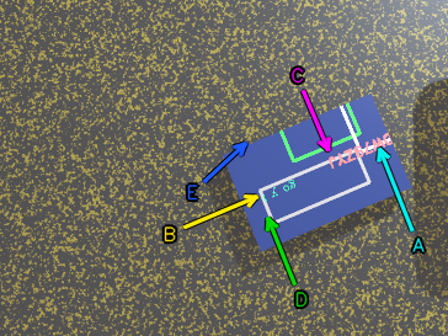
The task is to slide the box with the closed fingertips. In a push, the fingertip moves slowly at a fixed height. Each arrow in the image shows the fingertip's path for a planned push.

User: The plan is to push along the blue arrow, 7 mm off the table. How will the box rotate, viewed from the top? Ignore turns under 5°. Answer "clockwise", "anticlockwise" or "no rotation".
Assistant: clockwise
